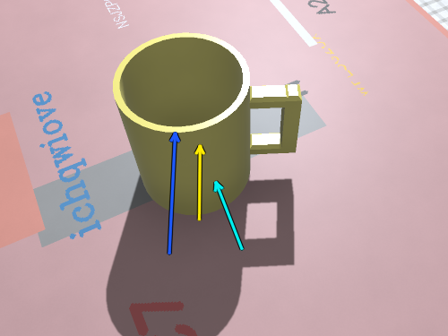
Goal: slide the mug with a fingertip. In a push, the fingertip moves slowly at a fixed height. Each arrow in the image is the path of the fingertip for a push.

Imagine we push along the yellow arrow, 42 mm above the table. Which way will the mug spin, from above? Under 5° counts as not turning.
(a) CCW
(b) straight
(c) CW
b

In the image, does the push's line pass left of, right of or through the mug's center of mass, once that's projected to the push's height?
Through it

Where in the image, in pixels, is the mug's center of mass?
(201, 133)

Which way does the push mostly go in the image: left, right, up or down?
up

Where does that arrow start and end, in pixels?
From (199, 219) to (200, 146)
